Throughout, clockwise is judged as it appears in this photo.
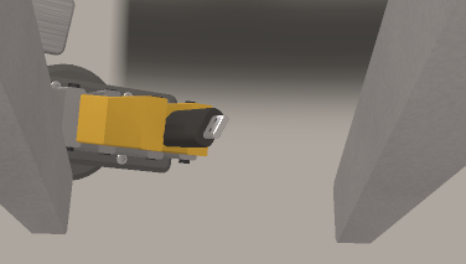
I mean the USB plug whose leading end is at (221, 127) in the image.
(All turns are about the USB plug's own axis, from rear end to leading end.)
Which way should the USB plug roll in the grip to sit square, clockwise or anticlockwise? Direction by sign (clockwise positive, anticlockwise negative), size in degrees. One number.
-26
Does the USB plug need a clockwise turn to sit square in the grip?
No
